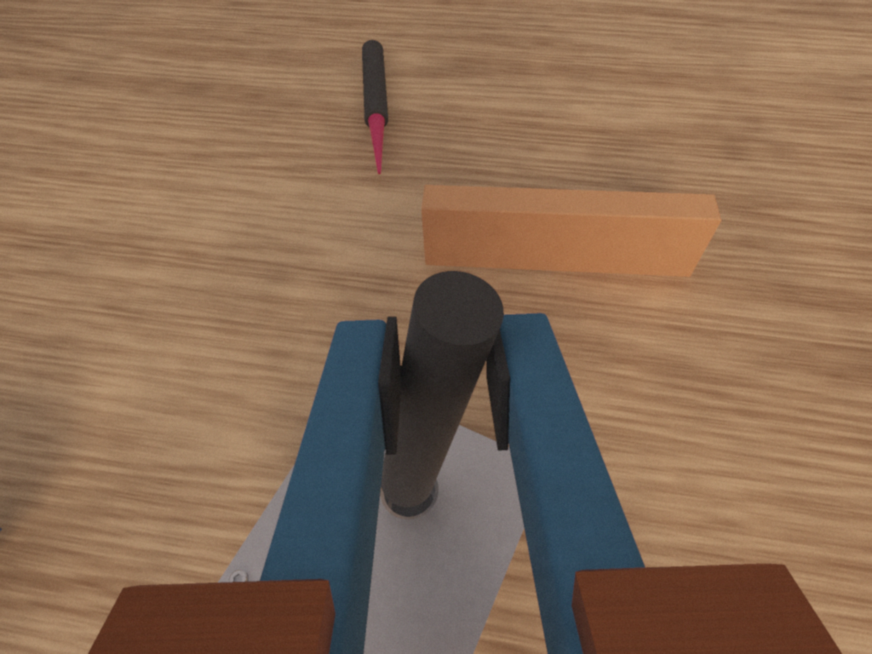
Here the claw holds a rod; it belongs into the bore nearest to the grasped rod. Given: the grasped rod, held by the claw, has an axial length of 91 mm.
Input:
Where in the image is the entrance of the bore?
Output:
[409, 489]
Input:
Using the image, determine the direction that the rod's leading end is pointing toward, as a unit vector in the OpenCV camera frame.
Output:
[-0.14, 0.56, 0.82]
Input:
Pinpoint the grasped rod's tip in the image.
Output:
[407, 480]
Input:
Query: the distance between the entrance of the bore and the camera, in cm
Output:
19.0 cm
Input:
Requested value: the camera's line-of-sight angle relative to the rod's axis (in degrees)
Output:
20 degrees
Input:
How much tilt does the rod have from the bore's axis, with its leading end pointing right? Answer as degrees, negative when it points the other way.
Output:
-10
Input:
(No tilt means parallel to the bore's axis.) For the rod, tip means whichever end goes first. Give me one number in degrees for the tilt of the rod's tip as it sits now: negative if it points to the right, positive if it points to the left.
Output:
+10°
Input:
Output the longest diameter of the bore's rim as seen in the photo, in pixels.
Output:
52 px
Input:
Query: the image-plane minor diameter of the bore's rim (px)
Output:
50 px
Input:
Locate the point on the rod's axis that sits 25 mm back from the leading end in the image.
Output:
[416, 449]
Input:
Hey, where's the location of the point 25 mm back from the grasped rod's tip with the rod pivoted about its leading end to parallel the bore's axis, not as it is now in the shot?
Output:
[400, 451]
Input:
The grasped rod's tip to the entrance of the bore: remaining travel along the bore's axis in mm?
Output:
9 mm
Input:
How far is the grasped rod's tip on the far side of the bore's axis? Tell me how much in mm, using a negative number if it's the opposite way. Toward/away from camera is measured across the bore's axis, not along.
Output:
0
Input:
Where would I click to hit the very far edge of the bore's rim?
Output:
[403, 465]
